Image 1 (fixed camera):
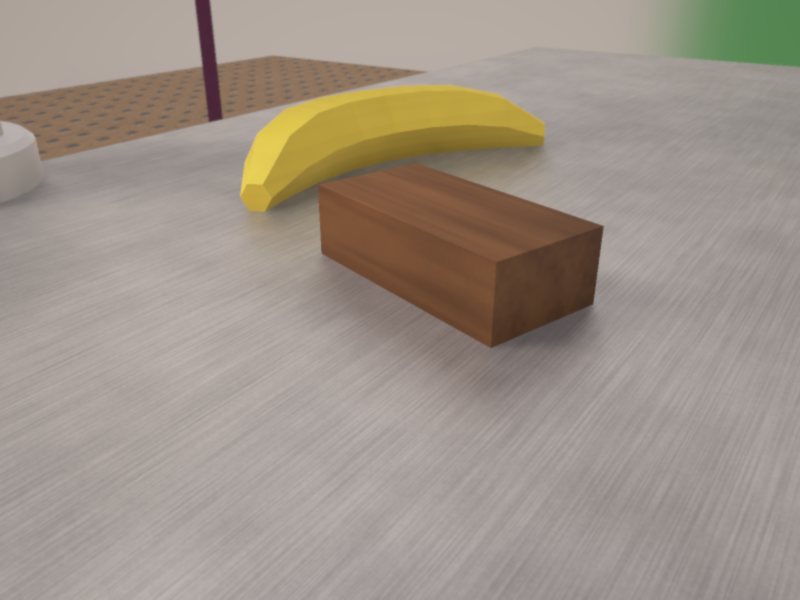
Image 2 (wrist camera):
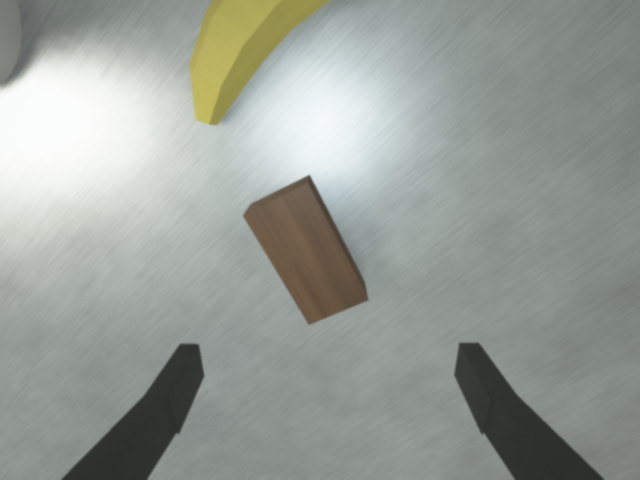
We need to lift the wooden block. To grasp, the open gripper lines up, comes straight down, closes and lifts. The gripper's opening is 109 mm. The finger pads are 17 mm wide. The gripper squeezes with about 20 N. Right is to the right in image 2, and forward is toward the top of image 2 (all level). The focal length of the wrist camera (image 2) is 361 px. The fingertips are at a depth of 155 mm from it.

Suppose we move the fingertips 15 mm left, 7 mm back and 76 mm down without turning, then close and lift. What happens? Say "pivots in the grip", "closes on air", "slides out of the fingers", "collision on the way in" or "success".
success

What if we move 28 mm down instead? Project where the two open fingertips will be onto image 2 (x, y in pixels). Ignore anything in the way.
[219, 322] and [437, 321]

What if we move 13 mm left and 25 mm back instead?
[180, 404] and [419, 403]

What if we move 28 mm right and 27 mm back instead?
[270, 407] and [511, 407]

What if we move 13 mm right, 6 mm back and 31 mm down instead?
[247, 328] and [459, 326]

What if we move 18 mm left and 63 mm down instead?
[205, 288] and [389, 286]

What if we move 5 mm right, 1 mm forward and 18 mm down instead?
[225, 333] and [455, 332]

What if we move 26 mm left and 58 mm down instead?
[189, 292] and [377, 290]
